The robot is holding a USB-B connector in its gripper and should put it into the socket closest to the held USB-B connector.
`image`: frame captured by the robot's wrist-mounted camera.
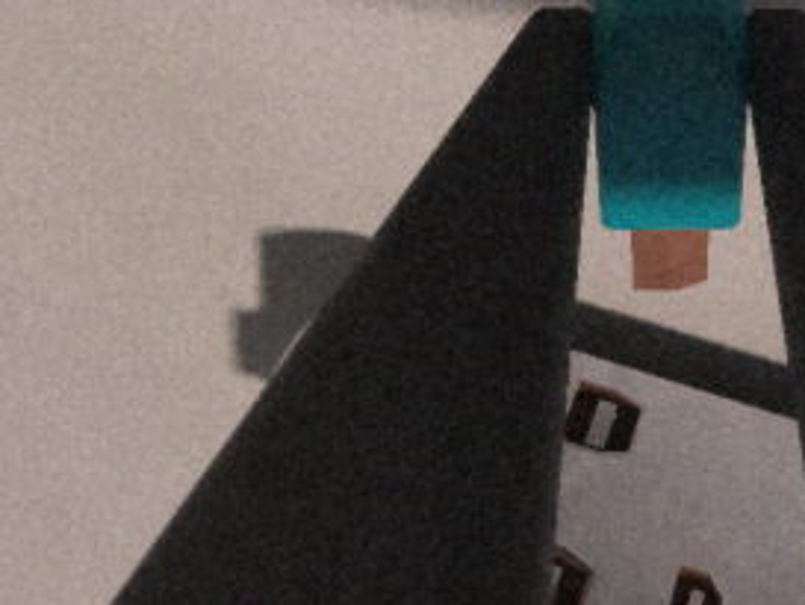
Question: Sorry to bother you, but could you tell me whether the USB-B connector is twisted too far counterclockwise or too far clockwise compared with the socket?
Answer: Counterclockwise
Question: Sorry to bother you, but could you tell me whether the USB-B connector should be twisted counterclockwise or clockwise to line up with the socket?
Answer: Clockwise
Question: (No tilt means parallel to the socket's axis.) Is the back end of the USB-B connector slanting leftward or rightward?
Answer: It slants leftward.
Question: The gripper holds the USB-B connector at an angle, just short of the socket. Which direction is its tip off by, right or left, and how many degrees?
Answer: Right, 8 degrees
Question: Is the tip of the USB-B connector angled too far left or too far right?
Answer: Too far right
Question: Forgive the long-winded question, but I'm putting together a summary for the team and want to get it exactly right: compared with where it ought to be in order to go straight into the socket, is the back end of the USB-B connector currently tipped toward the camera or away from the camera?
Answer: Toward
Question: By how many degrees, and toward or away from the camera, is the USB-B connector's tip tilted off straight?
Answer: 10 degrees, away from the camera.
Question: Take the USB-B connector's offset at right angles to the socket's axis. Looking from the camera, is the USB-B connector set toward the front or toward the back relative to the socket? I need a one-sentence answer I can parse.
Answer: It is set toward the front.
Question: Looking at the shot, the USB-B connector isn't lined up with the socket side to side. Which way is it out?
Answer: Right
